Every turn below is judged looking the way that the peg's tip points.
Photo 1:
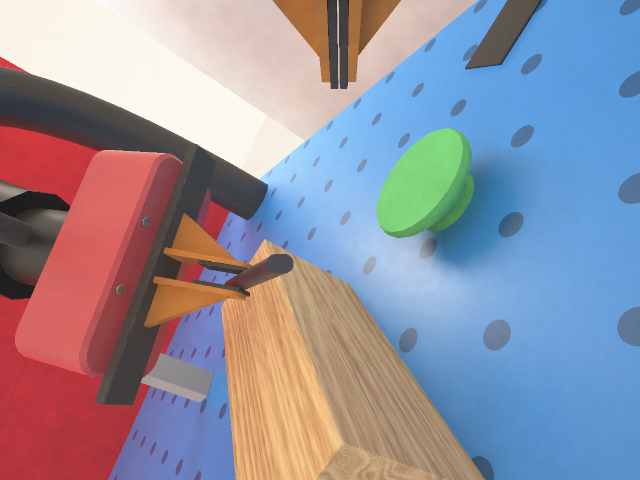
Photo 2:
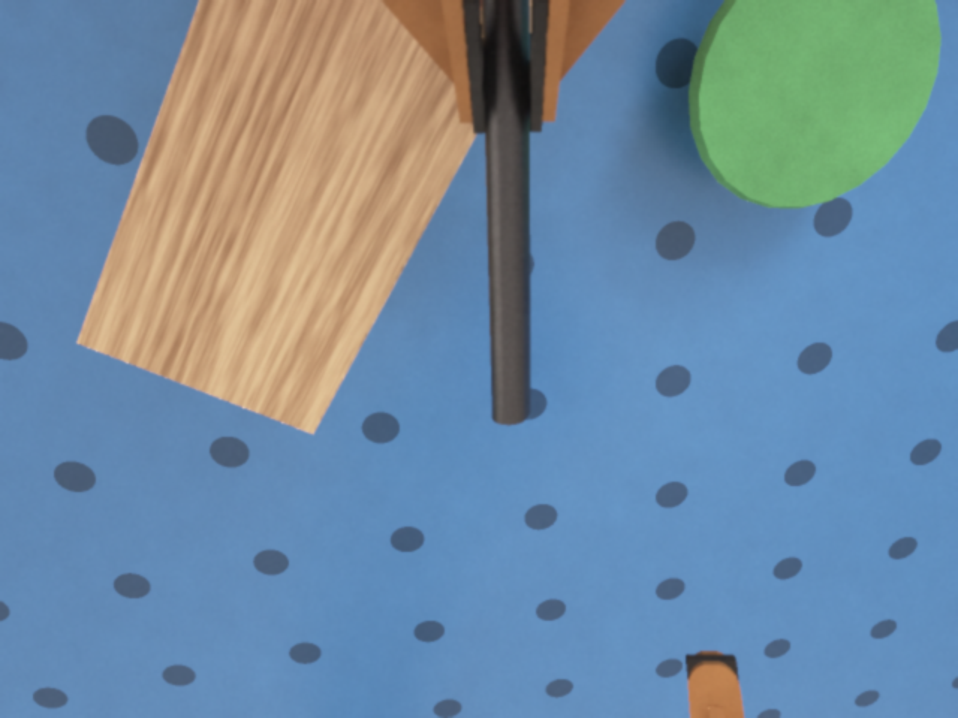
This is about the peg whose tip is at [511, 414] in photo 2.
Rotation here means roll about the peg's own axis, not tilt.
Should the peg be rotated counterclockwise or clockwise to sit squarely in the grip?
Counterclockwise
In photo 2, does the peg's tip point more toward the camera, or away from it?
Away
